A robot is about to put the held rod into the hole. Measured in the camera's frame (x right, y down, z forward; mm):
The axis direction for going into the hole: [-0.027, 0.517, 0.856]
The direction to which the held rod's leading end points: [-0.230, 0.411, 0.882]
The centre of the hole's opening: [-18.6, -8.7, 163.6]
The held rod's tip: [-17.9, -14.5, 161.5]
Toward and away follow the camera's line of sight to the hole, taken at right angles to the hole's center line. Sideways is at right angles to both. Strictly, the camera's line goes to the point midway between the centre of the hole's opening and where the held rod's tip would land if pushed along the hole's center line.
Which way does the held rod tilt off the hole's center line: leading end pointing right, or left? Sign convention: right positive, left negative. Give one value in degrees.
-11

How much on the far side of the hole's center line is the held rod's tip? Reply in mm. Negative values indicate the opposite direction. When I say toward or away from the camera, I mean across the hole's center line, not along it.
3.8

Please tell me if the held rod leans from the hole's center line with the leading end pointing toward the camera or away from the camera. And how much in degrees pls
away, 8°

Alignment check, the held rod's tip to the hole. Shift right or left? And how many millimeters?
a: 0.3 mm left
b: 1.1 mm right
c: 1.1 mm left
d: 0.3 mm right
c
